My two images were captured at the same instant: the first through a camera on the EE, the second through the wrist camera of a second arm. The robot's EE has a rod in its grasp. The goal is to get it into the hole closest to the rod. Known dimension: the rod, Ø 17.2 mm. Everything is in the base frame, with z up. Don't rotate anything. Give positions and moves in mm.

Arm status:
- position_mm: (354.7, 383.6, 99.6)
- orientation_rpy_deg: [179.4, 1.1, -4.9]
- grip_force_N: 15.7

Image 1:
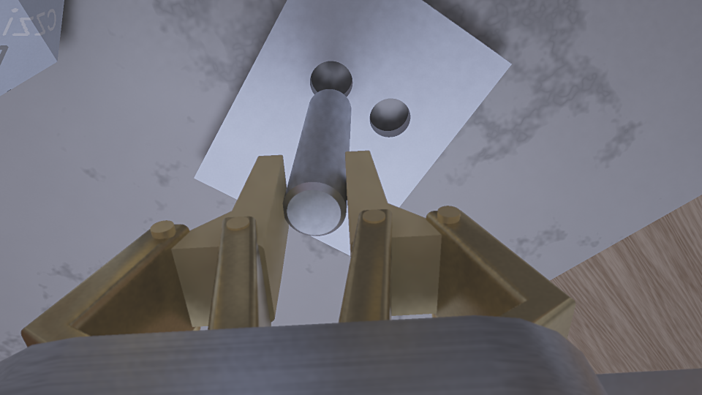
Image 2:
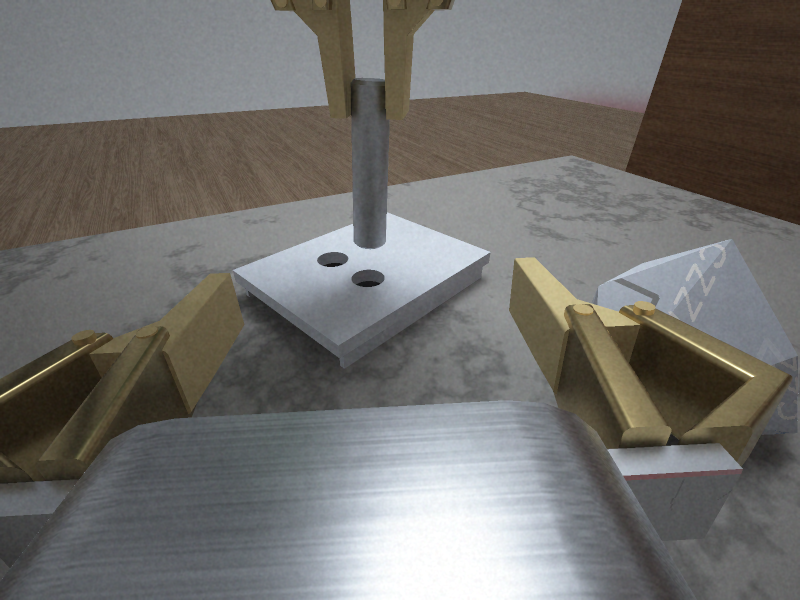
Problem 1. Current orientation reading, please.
[179.4, 1.1, -4.9]
